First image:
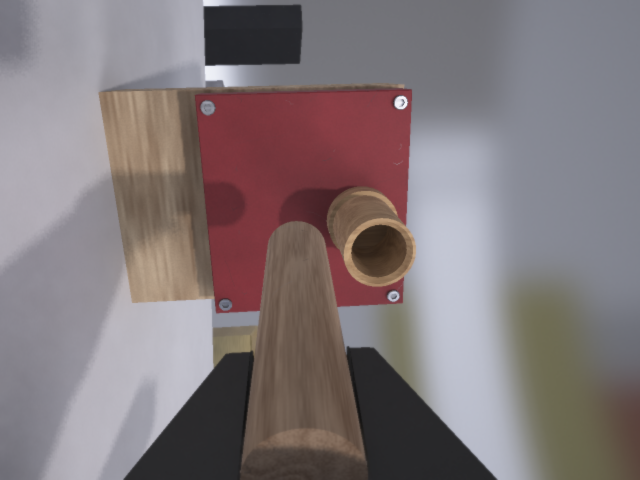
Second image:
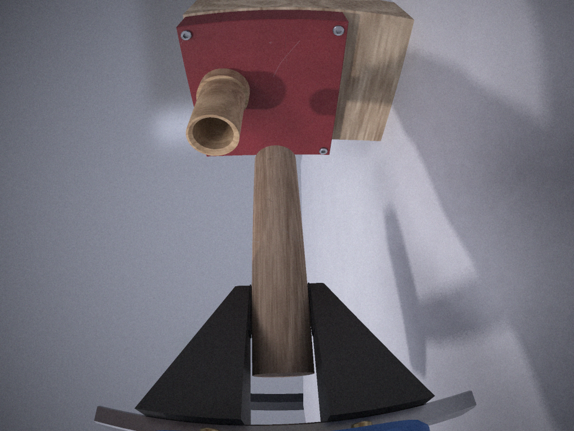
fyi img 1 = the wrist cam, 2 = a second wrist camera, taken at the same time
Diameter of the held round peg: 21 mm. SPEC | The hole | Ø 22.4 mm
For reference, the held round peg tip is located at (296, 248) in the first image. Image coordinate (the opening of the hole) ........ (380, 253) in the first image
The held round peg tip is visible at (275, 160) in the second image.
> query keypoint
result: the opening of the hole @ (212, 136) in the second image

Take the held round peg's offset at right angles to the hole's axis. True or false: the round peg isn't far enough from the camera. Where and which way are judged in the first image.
True

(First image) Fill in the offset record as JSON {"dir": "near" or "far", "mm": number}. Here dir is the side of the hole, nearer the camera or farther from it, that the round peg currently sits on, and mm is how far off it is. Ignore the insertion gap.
{"dir": "near", "mm": 17.9}

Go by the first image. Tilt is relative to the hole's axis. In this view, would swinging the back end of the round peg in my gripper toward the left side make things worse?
Yes

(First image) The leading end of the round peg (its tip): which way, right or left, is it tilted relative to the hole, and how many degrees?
Right, 2.2°

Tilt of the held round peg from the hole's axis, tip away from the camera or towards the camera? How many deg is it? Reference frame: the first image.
towards, 1.1 degrees

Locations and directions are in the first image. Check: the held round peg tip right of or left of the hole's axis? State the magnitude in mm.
left, 28.9 mm

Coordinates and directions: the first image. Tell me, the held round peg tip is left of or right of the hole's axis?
left
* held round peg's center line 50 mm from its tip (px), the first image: (299, 320)
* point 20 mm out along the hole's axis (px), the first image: (391, 273)
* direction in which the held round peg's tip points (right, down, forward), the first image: [-0.04, -0.35, 0.94]
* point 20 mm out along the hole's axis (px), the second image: (205, 163)
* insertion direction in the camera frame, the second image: [-0.02, -0.83, 0.56]
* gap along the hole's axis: 11.5 mm
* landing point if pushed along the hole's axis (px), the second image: (275, 145)
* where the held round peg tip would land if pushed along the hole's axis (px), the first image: (295, 238)

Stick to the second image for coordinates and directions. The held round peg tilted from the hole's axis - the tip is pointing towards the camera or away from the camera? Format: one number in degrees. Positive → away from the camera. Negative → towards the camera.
2.0
